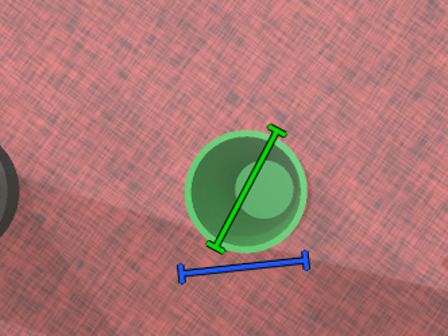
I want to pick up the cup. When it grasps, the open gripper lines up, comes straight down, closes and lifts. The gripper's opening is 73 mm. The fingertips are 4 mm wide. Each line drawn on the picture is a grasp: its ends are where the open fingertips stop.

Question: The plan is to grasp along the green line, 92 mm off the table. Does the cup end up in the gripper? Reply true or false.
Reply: true
